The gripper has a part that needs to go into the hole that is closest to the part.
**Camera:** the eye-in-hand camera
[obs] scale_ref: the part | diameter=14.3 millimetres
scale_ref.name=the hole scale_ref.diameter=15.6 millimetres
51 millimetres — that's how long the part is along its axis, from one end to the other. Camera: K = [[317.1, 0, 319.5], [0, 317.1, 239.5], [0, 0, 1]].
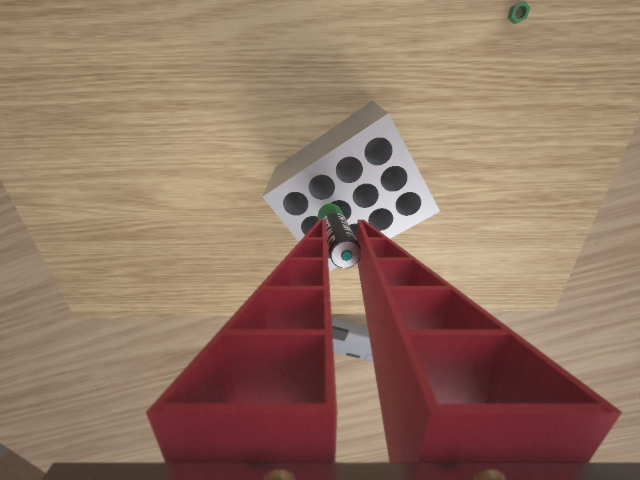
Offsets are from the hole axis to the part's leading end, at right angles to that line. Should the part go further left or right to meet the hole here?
right

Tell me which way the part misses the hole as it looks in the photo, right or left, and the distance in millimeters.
Left, 5.5 millimeters

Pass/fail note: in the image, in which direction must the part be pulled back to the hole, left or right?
Right

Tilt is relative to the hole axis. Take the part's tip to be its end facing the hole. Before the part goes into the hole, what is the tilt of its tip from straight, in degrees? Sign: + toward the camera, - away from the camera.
-3°

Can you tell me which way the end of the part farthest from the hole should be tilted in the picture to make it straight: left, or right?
Left

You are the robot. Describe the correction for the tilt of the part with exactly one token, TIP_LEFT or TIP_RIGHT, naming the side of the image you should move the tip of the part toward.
TIP_RIGHT

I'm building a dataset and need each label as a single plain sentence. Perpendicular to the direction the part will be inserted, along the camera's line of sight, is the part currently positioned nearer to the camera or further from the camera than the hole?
It is positioned nearer to the camera.

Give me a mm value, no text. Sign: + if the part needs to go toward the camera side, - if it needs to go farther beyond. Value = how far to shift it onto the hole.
-3.1
